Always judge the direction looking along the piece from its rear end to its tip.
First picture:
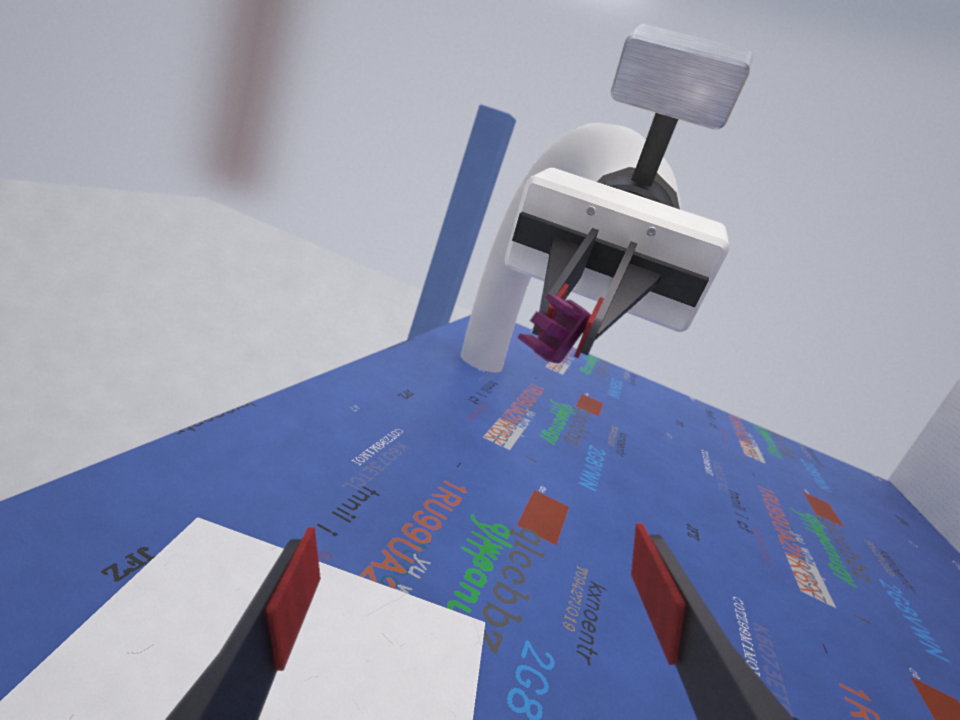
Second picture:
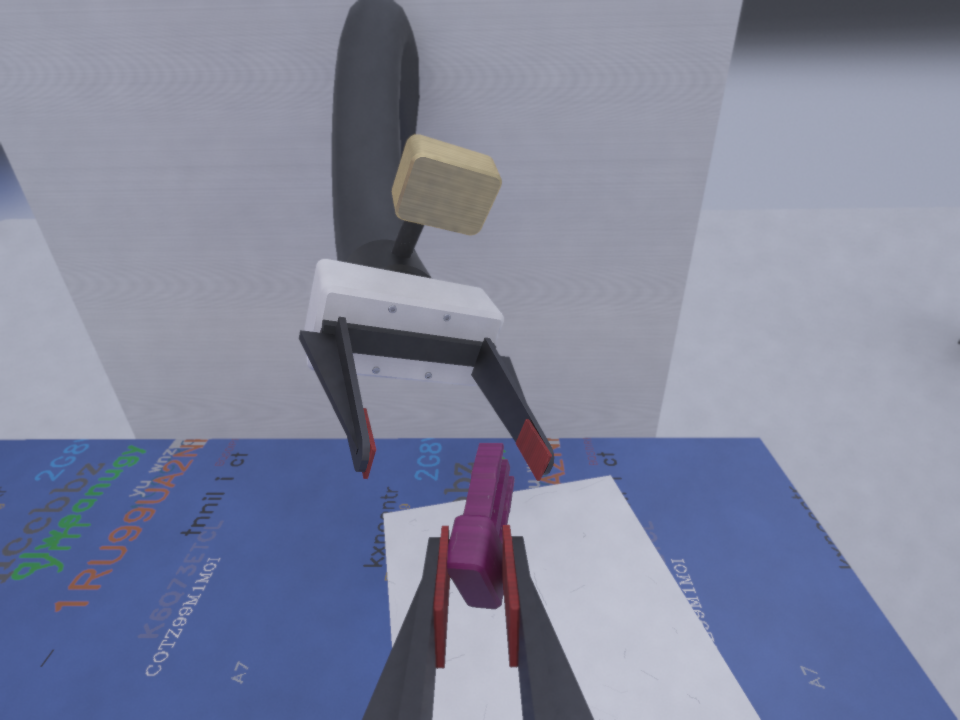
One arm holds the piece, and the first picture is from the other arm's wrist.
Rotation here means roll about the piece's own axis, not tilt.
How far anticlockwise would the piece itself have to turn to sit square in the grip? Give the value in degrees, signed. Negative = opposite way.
-14
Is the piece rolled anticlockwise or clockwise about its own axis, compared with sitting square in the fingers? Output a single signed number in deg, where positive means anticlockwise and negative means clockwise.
14
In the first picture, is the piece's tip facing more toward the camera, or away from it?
Toward
